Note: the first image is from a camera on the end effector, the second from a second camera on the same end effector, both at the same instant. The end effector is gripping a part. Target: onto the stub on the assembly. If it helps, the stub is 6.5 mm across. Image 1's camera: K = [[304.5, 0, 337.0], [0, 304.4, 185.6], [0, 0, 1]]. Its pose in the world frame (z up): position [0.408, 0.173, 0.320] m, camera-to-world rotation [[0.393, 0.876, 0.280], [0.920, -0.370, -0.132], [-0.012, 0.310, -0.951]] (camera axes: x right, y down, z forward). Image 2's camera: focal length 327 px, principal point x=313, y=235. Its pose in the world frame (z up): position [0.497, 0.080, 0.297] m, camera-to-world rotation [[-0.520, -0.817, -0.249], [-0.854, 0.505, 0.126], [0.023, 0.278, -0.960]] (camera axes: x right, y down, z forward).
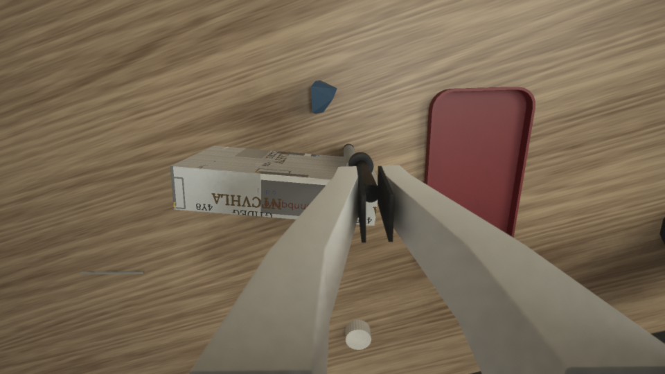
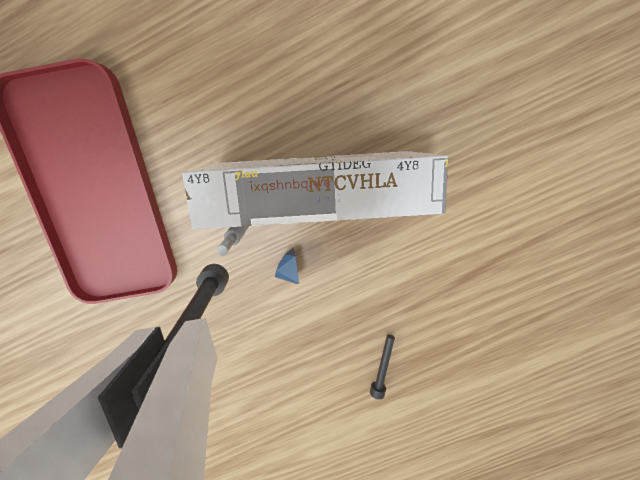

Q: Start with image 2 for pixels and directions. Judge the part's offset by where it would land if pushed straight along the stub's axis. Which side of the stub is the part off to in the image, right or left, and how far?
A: Left, 3.3 mm
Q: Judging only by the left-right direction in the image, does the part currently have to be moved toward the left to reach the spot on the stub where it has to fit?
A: No
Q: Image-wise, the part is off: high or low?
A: Low
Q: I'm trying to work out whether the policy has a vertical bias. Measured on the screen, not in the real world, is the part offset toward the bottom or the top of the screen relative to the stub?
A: Bottom
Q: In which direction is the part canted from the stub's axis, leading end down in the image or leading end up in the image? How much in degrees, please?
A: Up, 2.7°
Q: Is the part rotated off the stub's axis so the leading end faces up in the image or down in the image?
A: Up
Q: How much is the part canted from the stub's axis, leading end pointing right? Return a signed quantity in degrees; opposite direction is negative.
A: 0.0
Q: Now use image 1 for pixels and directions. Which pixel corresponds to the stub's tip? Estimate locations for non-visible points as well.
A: x=352, y=178
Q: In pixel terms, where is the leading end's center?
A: x=360, y=163
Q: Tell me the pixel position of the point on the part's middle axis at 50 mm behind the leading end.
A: x=366, y=182
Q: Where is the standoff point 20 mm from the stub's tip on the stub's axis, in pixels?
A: x=353, y=187
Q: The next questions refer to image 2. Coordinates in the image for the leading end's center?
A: x=215, y=276
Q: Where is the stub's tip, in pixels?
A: x=222, y=250
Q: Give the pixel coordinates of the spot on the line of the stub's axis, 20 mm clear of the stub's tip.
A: x=213, y=262
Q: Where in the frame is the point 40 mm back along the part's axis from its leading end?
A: x=193, y=313
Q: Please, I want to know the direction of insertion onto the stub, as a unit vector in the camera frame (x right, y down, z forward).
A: [-0.02, -0.28, 0.96]
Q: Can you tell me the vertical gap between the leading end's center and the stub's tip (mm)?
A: 7.0 mm
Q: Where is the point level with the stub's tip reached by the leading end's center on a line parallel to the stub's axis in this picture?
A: x=218, y=271
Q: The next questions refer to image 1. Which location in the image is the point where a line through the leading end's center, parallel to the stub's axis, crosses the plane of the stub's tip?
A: x=359, y=161
